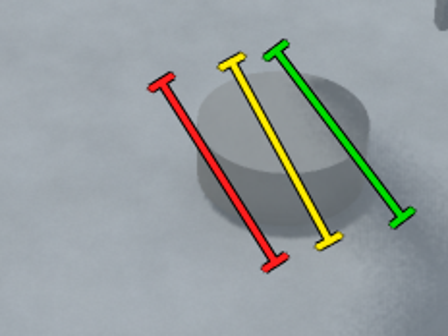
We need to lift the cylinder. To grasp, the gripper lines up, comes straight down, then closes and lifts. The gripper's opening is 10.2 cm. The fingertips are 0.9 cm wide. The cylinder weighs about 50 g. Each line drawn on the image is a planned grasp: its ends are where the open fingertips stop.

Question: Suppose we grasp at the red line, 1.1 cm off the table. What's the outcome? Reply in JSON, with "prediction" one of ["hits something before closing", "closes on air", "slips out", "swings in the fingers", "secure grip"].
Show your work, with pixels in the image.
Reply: Open fingertips: (161, 82) and (275, 262)
Way in: clear.
The fingers overlap it by 1.0 cm from their tips.
They meet a corner or a slope.
That's too steep for friction to hold.
Answer: {"prediction": "slips out"}
